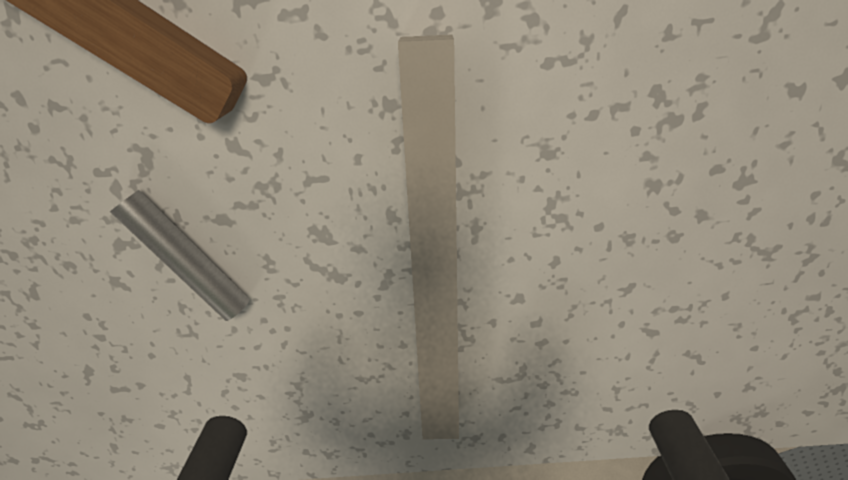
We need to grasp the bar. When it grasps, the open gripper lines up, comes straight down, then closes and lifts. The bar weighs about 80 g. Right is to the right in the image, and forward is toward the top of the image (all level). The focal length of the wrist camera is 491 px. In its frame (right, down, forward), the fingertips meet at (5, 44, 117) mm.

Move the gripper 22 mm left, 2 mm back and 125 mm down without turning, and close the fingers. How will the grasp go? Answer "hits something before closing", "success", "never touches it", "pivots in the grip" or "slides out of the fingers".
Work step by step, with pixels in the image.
Open fingertips: (290, 215) and (494, 210)
Their height above the table: 12 mm
Way in: clear.
The fingers overlap it by 7 mm from their tips.
Width at the pads: 20 mm
Once gripped, the pads press on it about 5° from head-on.
Weight: about 80 g
Center of mass: (434, 272), 34 mm horizontally from the middle of where it's gripped
The pads can hold that.
Answer: success
